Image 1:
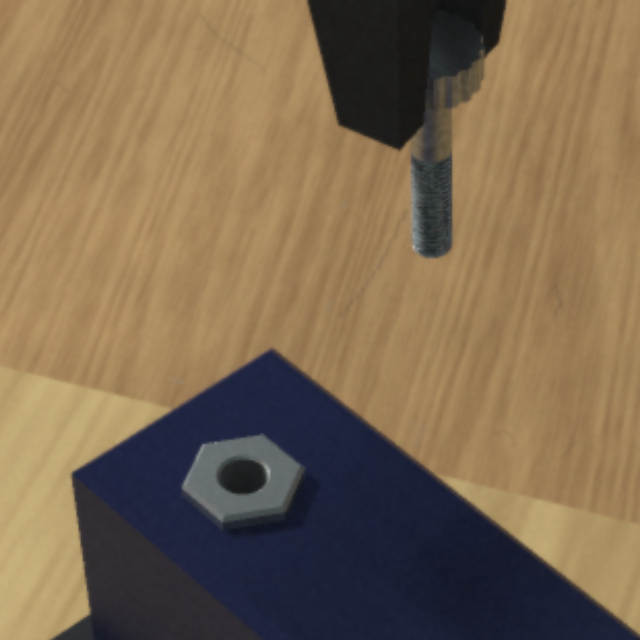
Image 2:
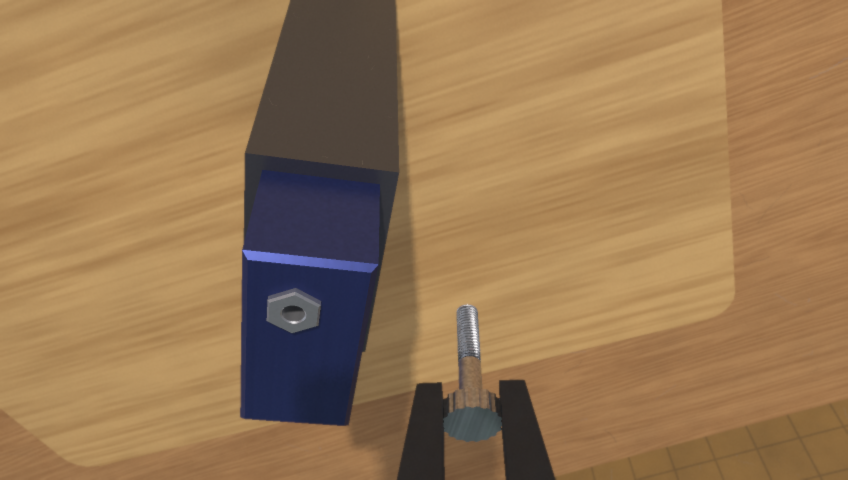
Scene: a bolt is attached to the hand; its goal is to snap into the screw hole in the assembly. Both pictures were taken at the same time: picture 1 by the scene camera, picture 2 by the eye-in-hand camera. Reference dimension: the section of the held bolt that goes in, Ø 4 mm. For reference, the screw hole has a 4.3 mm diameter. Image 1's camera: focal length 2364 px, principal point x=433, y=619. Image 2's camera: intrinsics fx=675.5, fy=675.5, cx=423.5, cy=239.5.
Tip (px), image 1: x=432, y=245
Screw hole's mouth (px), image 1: x=243, y=474
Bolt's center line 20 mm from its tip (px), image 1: x=430, y=83
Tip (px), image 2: x=467, y=311
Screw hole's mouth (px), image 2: x=293, y=314
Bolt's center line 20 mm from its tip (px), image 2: x=471, y=401
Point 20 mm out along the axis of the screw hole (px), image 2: x=280, y=402
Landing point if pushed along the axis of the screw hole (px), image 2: x=465, y=299
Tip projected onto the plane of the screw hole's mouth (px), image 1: x=431, y=268
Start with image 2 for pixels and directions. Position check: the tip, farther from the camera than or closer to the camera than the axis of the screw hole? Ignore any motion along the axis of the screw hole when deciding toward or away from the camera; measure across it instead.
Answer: Closer
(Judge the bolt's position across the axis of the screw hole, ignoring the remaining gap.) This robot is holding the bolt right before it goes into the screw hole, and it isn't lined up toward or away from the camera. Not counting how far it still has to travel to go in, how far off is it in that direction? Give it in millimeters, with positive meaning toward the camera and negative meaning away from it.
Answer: +4 mm
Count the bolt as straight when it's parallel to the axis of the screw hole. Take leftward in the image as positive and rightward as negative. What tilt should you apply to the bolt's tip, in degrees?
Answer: 3°
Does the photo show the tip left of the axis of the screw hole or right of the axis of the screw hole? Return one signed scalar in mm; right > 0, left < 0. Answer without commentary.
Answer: 32
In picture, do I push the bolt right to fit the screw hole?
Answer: No
